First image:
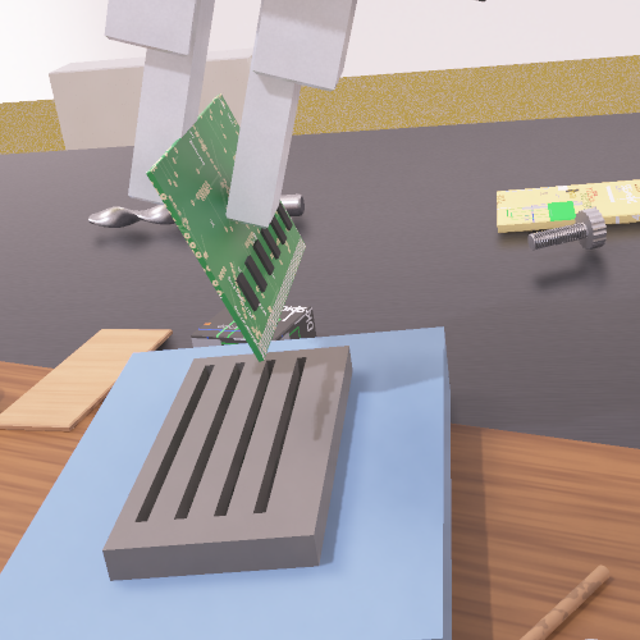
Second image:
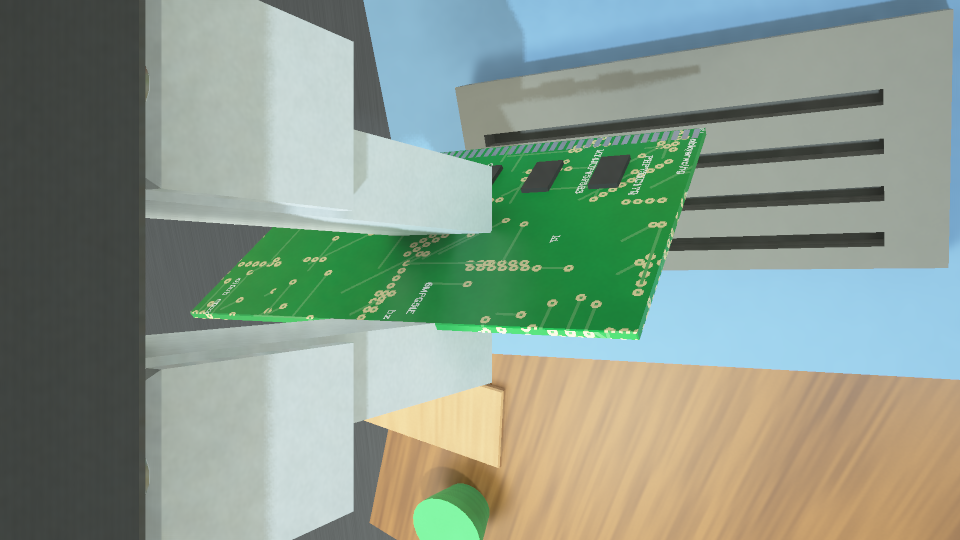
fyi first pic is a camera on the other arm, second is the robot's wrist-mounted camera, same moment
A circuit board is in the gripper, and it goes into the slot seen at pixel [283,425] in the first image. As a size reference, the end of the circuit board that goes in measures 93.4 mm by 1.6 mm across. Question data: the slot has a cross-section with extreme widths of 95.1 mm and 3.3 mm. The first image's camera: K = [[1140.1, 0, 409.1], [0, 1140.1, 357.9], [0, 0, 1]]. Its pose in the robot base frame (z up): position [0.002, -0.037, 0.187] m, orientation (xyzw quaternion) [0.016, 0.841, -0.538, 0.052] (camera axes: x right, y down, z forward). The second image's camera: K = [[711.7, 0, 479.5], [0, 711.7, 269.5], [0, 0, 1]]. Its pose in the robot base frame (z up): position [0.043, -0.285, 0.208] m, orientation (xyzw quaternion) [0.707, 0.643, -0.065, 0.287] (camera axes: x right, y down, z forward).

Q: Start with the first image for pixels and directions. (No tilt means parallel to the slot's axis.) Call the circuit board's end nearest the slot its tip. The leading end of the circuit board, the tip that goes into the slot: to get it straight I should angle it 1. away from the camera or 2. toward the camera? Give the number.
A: 1
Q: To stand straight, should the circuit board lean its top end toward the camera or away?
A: toward
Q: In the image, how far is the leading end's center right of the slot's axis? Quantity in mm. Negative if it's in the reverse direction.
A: 6.9
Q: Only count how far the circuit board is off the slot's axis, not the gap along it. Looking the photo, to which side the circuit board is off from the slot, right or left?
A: Right
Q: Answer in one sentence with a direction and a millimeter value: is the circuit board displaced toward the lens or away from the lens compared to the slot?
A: It is displaced 28.8 mm away from the lens.
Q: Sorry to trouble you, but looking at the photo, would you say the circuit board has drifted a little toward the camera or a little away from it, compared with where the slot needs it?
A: away
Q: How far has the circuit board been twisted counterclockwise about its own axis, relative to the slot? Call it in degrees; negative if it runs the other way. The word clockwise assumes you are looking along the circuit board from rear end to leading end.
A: -1
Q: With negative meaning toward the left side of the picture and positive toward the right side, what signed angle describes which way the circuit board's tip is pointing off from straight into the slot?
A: +20°
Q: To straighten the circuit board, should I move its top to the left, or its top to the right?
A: Top to the right
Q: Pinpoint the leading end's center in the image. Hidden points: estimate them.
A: (285, 297)
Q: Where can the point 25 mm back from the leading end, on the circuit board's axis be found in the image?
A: (245, 227)
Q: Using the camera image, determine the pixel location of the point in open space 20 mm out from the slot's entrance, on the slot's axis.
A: (272, 363)
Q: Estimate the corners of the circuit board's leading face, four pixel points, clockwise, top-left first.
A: (301, 250), (305, 248), (265, 356), (260, 359)
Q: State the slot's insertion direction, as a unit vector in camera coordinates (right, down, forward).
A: [0.10, 0.90, 0.41]
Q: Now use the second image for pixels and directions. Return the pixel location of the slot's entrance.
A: (657, 122)
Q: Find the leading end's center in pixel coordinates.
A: (495, 150)
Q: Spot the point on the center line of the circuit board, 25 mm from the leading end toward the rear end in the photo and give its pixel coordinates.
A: (451, 213)
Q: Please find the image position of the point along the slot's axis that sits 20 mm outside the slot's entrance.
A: (633, 135)
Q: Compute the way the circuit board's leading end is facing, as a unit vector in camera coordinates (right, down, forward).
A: [0.38, -0.63, 0.68]
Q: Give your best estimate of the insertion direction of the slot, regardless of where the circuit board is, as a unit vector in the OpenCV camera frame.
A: [0.46, -0.32, 0.83]
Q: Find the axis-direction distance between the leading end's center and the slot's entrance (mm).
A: 28.6
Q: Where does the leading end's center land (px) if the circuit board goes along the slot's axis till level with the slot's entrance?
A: (544, 130)
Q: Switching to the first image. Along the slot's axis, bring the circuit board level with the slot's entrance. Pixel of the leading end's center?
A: (299, 380)
